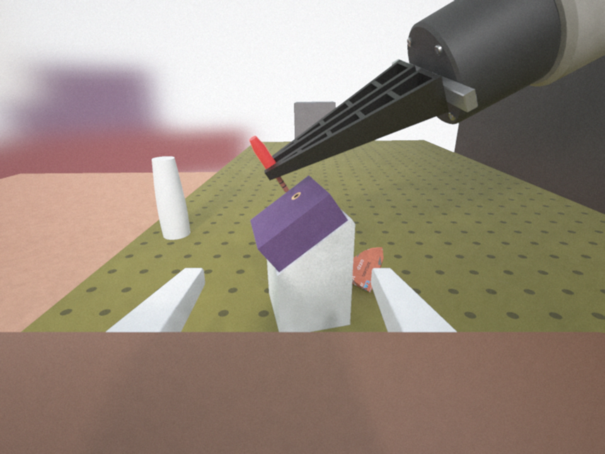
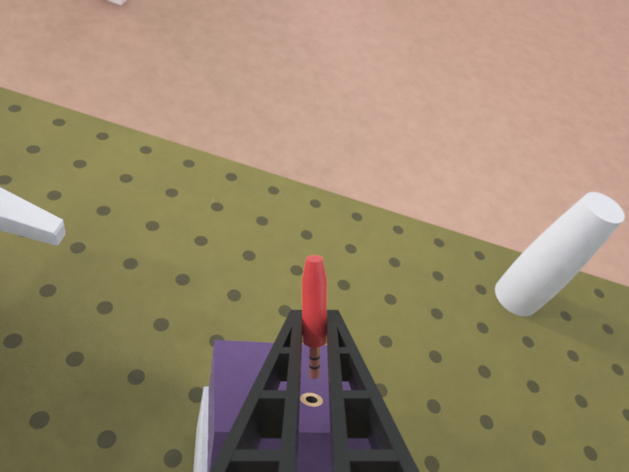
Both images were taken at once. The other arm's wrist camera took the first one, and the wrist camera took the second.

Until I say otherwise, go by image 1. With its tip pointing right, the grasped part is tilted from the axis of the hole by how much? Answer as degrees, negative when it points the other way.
-4
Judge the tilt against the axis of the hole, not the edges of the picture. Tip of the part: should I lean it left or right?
Right.
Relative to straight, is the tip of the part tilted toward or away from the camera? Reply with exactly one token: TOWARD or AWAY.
AWAY
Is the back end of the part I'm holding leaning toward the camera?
Yes.
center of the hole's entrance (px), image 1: (296, 195)
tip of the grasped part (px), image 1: (287, 190)
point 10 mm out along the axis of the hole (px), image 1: (287, 184)
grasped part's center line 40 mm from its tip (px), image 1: (255, 141)
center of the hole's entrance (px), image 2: (311, 399)
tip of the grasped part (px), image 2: (314, 377)
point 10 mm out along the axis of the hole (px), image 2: (316, 372)
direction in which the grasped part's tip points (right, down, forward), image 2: [0.00, 0.93, 0.36]
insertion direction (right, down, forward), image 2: [-0.15, 0.95, 0.26]
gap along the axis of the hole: 6.7 mm
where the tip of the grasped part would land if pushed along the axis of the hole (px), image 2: (311, 394)
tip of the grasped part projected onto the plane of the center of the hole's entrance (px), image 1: (292, 198)
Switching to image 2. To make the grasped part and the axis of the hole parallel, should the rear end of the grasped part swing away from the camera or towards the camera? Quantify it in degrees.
away, 7 deg
